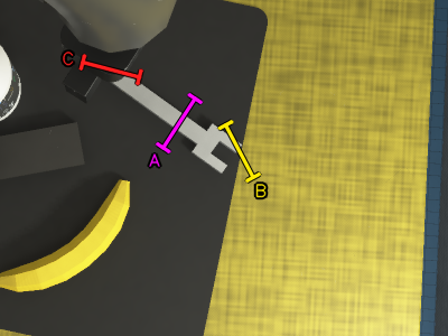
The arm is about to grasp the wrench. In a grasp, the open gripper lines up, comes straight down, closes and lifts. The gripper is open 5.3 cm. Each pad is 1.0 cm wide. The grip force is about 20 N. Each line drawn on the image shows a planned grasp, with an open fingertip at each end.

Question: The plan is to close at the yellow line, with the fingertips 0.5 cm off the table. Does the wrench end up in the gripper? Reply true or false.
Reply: false
